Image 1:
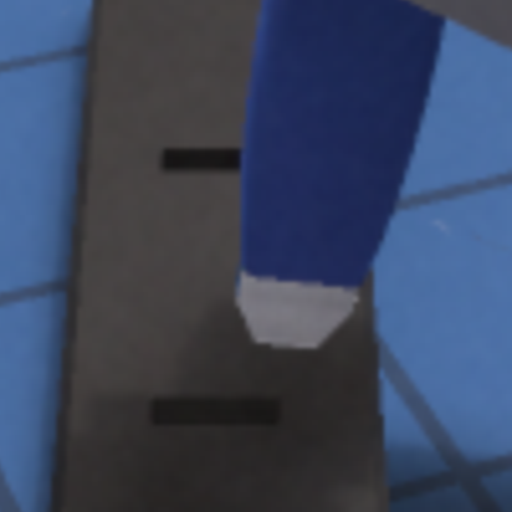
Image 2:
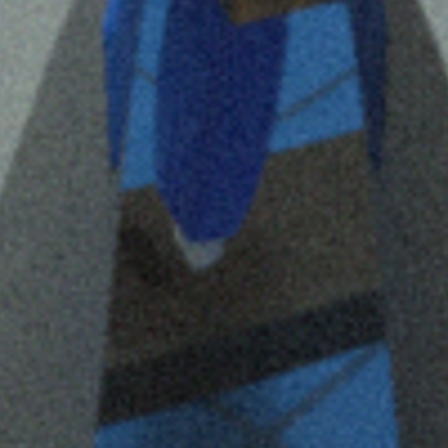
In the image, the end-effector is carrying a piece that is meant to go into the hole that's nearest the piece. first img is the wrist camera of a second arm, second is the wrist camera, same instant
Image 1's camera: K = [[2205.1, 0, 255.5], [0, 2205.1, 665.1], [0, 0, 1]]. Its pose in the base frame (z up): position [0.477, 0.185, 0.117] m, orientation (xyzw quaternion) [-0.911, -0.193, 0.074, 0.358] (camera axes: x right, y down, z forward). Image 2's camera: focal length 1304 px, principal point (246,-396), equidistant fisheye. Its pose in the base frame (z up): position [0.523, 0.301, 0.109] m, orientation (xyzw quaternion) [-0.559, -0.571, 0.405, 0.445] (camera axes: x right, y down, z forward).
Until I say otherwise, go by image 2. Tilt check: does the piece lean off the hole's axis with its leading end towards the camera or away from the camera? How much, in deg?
Away, 8°

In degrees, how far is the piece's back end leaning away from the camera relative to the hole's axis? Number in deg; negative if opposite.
-8

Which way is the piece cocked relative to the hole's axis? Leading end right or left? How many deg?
Left, 4°

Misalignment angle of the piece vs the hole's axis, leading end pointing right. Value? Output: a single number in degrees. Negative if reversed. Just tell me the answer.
-4

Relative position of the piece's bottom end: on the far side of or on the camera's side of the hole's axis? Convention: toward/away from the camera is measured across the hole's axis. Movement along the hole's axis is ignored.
Camera's side

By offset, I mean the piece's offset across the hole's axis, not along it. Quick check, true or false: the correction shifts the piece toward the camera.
False
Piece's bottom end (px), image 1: (284,341)
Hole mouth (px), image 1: (215,410)
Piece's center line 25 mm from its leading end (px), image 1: (347,40)
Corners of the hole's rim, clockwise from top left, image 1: (150,396), (279,395), (280,424), (149,424)
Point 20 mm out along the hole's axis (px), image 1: (212,182)
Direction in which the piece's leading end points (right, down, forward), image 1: [-0.15, 0.68, 0.72]
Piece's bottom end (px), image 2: (189,252)
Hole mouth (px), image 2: (145,256)
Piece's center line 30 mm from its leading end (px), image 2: (224,39)
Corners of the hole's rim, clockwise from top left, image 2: (114,230), (142,224), (178,282), (148,290)
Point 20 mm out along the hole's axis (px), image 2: (148,110)
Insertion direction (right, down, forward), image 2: [-0.06, 0.96, 0.28]
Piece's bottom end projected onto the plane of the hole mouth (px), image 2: (188,282)
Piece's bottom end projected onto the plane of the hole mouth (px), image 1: (284,387)
